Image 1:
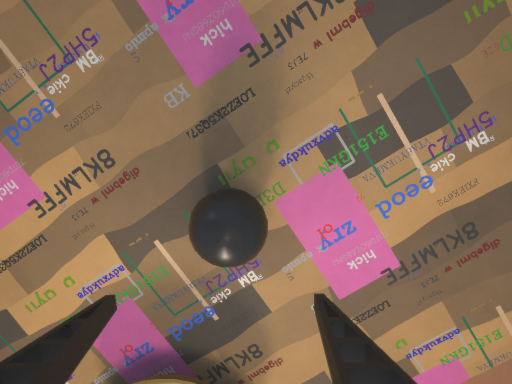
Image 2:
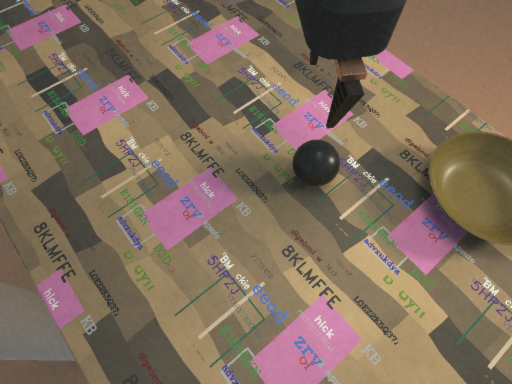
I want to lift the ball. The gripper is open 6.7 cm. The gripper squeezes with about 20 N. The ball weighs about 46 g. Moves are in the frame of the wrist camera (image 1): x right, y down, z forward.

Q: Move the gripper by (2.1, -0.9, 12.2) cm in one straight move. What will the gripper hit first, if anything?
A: The ball
